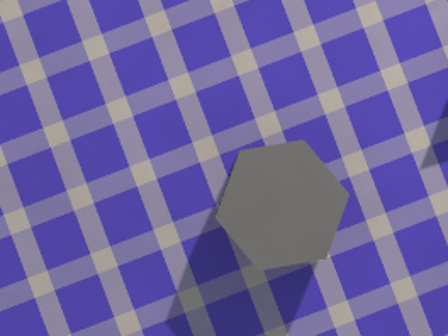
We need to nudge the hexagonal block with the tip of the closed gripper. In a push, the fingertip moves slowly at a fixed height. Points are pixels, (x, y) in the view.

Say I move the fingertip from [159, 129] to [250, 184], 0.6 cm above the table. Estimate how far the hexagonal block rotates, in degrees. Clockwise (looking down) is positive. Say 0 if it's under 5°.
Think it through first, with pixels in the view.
In the view, it goes mostly right.
The center of mass is at [281, 203].
The push's line passes through the center of mass.
Pushing right, through the center of mass, slides it with almost no turn.
Answer: 0
